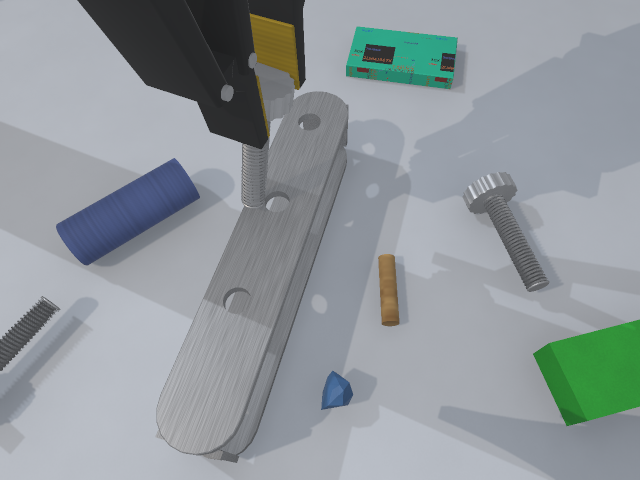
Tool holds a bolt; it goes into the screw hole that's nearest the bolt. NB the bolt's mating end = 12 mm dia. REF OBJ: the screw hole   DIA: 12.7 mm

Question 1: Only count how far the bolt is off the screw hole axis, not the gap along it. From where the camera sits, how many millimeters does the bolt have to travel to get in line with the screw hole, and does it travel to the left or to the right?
11.5 mm, to the right
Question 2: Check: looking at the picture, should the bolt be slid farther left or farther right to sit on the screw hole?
Farther right
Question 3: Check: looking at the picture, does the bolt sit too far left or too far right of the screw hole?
Too far left
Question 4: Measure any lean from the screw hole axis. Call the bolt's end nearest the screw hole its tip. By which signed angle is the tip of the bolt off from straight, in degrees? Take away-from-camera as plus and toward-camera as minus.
-10°
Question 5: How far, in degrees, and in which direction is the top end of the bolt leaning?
13° to the right
